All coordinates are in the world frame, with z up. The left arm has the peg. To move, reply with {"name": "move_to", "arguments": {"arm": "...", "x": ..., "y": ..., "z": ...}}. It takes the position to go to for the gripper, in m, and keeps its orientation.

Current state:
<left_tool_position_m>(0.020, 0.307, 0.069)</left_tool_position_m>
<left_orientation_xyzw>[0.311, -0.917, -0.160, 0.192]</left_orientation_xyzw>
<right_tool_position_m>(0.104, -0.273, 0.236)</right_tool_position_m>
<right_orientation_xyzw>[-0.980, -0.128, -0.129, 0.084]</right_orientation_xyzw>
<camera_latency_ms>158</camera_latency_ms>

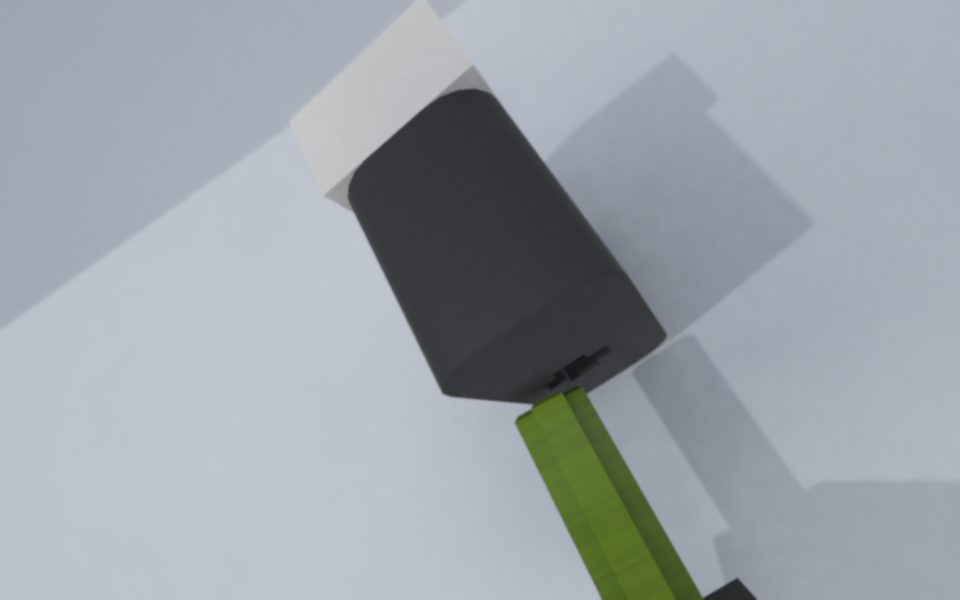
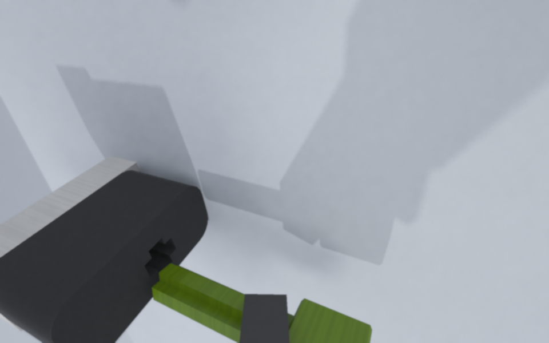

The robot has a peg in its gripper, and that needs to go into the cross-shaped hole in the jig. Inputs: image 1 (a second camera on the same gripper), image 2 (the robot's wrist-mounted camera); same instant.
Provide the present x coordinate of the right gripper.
0.104
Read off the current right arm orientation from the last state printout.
[-0.980, -0.128, -0.129, 0.084]
